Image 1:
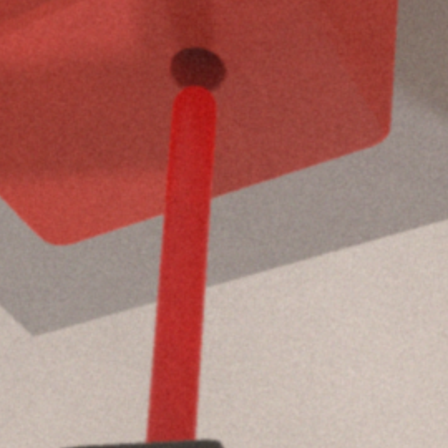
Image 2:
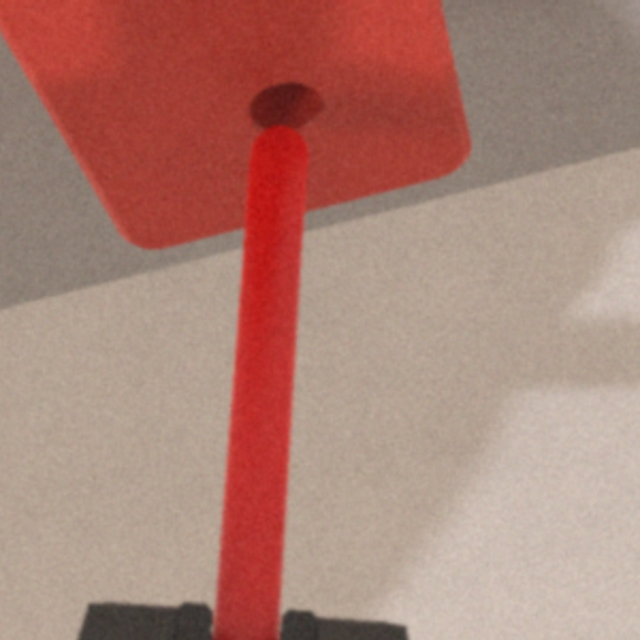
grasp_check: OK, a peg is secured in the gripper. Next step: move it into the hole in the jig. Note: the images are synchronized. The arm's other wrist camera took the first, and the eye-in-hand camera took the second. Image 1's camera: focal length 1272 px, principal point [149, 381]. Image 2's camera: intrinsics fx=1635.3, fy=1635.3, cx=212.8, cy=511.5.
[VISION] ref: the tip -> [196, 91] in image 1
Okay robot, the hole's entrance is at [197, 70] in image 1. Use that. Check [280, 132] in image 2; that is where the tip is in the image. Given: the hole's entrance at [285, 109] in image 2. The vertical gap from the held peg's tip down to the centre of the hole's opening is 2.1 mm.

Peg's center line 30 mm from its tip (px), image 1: [174, 385]
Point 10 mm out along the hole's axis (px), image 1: [182, 148]
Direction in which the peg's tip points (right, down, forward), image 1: [0.07, -0.90, 0.43]
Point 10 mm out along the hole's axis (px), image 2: [302, 222]
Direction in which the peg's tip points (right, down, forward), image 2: [0.07, -0.90, 0.43]
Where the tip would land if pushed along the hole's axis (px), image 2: [277, 110]
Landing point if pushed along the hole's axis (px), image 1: [198, 75]
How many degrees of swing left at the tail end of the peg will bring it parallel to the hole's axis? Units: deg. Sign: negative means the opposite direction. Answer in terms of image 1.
5
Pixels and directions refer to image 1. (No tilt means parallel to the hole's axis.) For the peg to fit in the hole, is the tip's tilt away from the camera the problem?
No
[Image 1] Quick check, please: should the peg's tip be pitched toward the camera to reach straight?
No
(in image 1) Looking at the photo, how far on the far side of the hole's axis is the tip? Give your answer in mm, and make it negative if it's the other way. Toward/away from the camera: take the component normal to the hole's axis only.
1
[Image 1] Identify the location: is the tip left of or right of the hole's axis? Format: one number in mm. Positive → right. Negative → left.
0
